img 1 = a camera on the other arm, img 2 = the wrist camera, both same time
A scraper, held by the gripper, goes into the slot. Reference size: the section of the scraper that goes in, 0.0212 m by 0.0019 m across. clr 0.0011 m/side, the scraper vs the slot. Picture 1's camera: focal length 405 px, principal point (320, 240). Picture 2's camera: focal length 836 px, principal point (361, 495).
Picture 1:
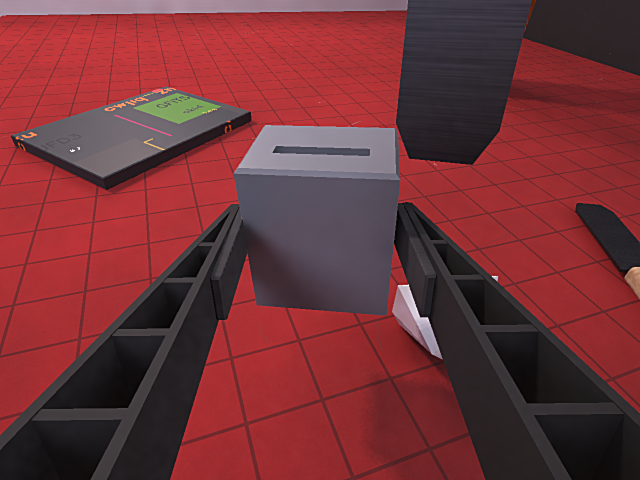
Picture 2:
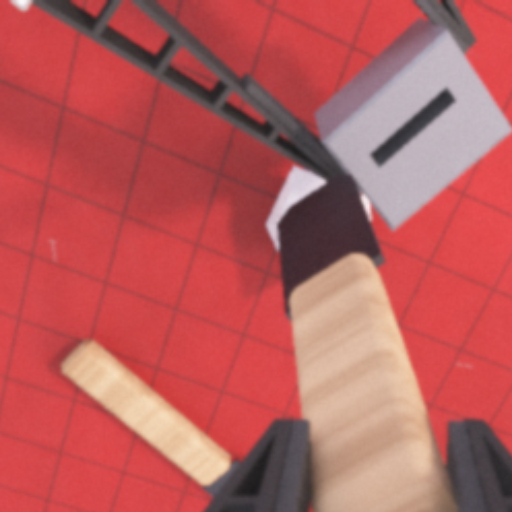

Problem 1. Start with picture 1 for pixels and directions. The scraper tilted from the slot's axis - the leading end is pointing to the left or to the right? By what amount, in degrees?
Left, 1°
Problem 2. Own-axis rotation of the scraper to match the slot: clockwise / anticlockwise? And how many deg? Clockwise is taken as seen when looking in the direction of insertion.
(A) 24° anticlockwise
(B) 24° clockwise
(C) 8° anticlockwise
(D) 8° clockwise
C
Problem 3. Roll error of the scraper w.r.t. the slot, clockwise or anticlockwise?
Clockwise
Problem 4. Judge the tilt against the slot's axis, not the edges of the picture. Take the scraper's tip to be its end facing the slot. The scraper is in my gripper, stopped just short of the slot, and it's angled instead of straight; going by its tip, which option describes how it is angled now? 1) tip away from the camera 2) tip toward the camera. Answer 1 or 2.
2
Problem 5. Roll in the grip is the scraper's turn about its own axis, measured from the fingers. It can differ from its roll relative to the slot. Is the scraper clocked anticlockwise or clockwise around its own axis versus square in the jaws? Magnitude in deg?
Anticlockwise, 31°
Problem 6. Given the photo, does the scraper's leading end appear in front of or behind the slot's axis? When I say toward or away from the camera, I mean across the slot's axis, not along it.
In front
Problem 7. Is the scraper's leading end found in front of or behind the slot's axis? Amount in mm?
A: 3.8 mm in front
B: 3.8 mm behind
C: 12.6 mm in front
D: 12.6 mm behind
A
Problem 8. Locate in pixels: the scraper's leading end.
(440, 160)
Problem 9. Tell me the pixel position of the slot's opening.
(321, 150)
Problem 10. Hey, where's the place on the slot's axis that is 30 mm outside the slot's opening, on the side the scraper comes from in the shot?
(317, 8)
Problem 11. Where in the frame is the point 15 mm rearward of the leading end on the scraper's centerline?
(452, 91)
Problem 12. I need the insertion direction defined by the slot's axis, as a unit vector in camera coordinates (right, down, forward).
[0.03, 0.80, 0.60]
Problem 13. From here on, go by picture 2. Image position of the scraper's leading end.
(313, 192)
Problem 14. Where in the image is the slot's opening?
(412, 128)
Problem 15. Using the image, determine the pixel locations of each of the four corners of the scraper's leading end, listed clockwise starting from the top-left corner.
(289, 206), (336, 175), (338, 178), (291, 209)
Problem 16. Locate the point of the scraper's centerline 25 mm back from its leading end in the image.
(321, 226)
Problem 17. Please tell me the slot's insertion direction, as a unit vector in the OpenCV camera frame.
[-0.09, -0.54, 0.83]
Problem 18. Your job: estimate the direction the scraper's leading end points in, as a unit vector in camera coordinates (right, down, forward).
[-0.11, -0.59, 0.80]
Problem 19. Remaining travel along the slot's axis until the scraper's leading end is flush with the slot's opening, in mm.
0.3 mm
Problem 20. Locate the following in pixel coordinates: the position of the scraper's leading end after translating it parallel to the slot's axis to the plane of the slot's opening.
(313, 192)
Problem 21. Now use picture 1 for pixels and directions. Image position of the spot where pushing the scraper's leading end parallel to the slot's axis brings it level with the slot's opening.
(440, 162)
